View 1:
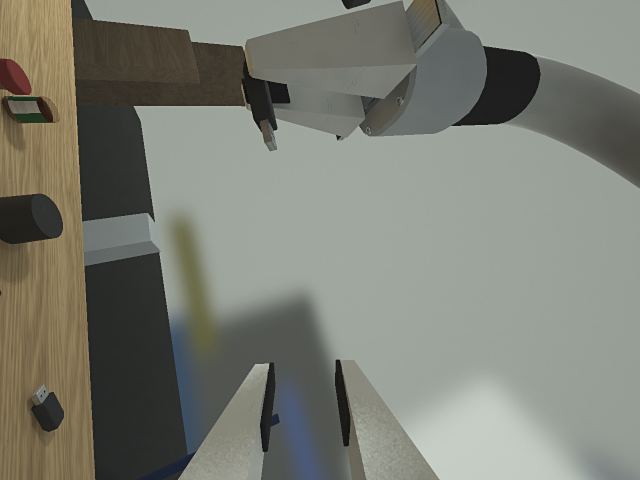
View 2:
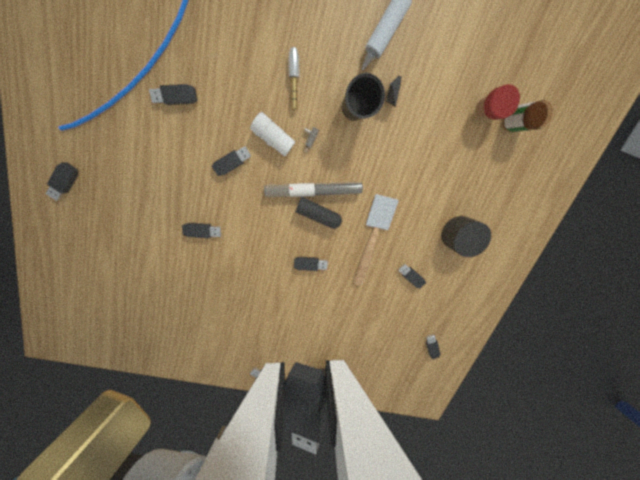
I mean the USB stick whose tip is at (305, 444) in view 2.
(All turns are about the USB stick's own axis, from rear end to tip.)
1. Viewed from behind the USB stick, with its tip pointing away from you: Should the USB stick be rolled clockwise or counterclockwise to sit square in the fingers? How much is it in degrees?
Counterclockwise, 24°
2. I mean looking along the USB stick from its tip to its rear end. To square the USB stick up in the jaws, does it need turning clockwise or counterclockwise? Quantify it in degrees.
Clockwise, 24°
